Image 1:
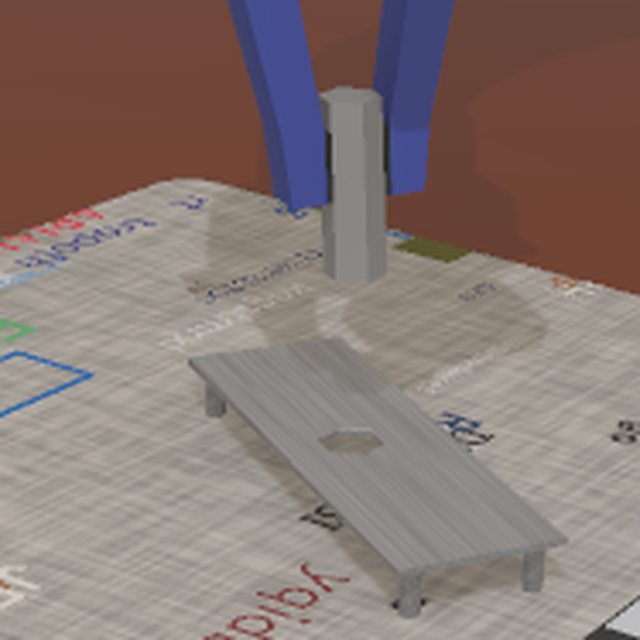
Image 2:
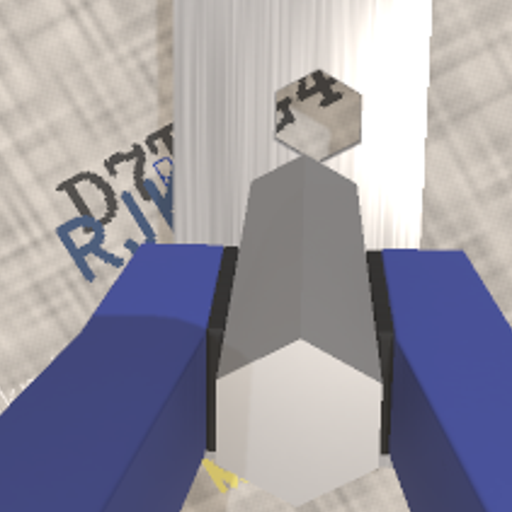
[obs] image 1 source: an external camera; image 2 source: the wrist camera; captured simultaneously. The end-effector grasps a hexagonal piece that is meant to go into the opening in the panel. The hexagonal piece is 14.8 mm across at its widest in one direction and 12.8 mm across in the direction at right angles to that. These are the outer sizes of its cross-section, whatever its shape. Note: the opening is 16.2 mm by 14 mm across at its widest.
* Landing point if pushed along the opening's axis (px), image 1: (350, 440)
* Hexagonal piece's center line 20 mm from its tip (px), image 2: (301, 284)
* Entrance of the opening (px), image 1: (351, 441)
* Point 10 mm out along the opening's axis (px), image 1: (352, 404)
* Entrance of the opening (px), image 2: (317, 117)
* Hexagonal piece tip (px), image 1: (355, 273)
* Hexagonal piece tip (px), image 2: (303, 211)
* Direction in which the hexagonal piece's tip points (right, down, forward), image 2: [0.00, -0.22, 0.98]

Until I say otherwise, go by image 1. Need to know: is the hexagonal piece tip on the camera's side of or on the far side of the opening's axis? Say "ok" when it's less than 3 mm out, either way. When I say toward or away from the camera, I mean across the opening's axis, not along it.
ok
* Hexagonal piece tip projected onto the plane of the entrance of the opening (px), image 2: (317, 119)
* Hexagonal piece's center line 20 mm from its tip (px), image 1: (352, 194)

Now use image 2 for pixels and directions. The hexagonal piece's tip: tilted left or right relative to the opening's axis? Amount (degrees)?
3° left

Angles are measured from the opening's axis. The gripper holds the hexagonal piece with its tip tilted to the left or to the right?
The tip is tilted to the left.
